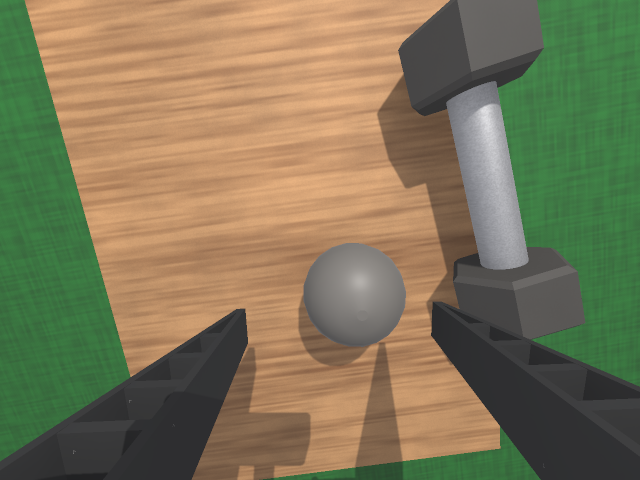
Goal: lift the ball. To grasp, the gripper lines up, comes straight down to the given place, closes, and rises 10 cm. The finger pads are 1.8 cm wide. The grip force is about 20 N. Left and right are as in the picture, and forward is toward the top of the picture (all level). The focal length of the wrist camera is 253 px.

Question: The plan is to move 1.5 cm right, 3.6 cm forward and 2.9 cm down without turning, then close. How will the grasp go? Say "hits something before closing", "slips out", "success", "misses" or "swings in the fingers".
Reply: slips out

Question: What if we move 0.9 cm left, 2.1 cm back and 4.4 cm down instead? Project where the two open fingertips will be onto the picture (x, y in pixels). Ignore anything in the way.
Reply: (252, 322) and (386, 317)

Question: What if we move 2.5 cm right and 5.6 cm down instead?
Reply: (303, 285) and (430, 281)

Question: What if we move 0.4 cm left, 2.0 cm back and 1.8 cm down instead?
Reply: (250, 343) and (408, 337)

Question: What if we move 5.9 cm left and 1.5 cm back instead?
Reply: (127, 355) and (311, 348)
